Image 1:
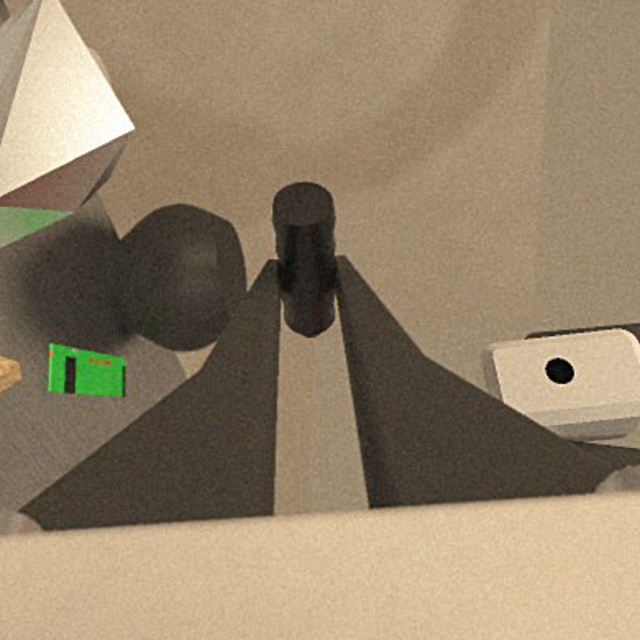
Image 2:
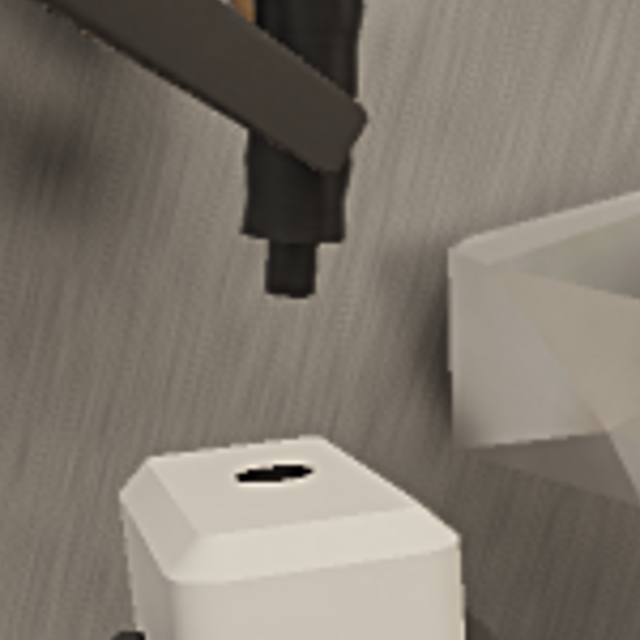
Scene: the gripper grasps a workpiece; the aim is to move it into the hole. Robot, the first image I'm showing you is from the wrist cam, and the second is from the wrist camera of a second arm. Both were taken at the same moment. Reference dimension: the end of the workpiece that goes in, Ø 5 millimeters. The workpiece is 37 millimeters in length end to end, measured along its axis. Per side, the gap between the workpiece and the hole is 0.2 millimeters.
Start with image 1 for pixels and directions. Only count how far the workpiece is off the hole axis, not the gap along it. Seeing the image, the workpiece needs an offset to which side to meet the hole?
The right

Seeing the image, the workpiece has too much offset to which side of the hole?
The left

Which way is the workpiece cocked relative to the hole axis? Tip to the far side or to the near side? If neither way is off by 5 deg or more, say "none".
Near side

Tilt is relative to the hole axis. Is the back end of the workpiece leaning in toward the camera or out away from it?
away

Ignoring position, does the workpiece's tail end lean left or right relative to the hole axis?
Right

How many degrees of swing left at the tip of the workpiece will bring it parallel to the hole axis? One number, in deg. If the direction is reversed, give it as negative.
-6

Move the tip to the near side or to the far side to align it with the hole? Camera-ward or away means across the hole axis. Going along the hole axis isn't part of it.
Near side

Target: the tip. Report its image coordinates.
[310, 328]

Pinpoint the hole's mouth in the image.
[559, 371]

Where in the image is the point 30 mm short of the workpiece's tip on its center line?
[304, 231]

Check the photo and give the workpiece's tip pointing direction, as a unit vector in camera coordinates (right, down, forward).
[0.02, 0.64, 0.77]

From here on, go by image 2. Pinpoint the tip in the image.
[289, 292]

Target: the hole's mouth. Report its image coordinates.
[274, 473]

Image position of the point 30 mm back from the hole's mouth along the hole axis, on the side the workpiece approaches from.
[229, 1]

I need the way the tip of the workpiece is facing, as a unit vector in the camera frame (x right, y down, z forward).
[-0.07, 0.93, 0.37]

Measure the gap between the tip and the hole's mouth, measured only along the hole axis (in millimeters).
7.7 mm

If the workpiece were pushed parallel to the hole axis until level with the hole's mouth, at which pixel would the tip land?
[296, 372]

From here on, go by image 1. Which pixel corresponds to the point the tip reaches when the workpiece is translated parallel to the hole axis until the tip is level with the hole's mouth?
[316, 342]

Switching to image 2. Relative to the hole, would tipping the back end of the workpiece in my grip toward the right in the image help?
No

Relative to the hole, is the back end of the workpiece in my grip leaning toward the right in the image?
Yes

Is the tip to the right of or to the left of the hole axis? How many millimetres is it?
Right, 2.5 mm
